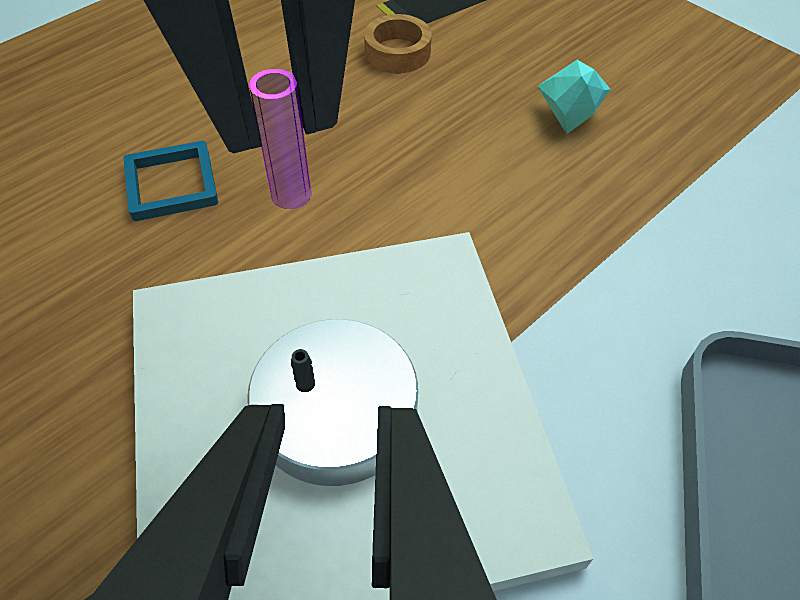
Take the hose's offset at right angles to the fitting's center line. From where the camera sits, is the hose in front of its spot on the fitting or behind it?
behind
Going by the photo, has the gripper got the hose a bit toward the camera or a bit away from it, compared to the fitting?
A bit away from the camera, 4.9 mm.
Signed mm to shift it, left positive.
5.2 mm
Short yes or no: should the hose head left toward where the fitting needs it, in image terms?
Yes
